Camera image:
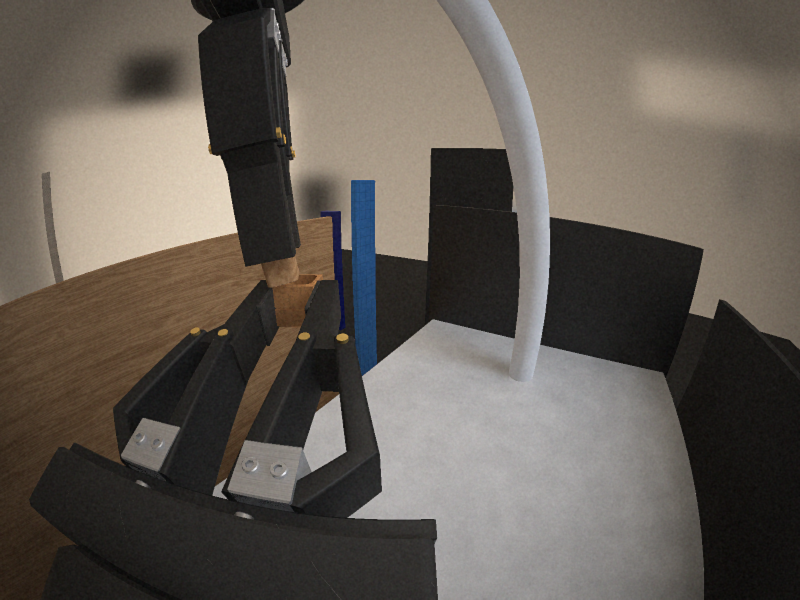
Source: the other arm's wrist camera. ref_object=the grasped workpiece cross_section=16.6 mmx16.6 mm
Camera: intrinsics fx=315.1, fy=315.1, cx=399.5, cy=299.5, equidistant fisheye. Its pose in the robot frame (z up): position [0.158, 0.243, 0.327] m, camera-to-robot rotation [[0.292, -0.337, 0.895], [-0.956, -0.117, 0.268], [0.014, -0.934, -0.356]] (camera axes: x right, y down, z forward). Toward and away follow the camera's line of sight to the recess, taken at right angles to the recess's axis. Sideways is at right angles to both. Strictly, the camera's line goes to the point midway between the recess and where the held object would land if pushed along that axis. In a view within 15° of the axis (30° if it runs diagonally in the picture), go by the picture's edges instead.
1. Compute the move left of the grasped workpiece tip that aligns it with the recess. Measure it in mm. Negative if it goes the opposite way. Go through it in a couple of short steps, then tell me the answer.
Tip at (284, 280), recess at (298, 279)
Gap along the axis ≈ 1.8 mm
Pushed straight in, it lands at (284, 283)
Its miss has a component of 14.1 px left
Scale that way ≈ 1.83 px/mm
Offset = 14.1 / 1.83 = 7.7 mm
=> -7.7
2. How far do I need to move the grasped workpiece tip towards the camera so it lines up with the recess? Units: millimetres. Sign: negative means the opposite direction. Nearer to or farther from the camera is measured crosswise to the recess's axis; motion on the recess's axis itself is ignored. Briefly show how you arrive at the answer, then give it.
Tip at (284, 280), recess at (298, 279)
Gap along the axis ≈ 1.8 mm
Pushed straight in, it lands at (284, 283)
Its miss has a component of 2.5 px closer to the camera
Scale that way ≈ 0.5 px/mm
Offset = 2.5 / 0.5 = 5.0 mm
=> -5.0
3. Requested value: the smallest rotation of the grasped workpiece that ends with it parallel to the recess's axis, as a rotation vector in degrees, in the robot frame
[8, 7, 0]
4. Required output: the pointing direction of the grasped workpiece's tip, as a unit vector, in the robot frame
[0.10, -0.14, -0.98]
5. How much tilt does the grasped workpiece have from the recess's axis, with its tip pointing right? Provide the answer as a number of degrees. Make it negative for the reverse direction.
11
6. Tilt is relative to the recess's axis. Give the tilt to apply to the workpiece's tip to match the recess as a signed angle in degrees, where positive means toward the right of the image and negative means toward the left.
-11°
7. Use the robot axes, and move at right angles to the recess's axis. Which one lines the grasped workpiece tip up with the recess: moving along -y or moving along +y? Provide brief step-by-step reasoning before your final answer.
Move right ≈ 7.7 mm, along [0.60, -0.80, -0.01]
Move farther from the camera ≈ 5.0 mm, along [0.80, 0.60, -0.02]
y: 7.7 × -0.8 + 5.0 × 0.6 = -3.2 mm
=> -y
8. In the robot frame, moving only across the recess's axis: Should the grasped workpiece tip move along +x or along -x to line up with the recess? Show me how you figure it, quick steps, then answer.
Move right ≈ 7.7 mm, along [0.60, -0.80, -0.01]
Move farther from the camera ≈ 5.0 mm, along [0.80, 0.60, -0.02]
x: 7.7 × 0.6 + 5.0 × 0.8 = 8.6 mm
=> +x
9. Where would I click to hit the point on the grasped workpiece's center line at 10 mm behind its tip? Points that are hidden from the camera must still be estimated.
(279, 262)
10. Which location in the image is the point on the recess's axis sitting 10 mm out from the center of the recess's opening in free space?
(297, 261)
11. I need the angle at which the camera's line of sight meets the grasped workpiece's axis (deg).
75
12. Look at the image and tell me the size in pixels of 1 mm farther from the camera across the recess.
0.5
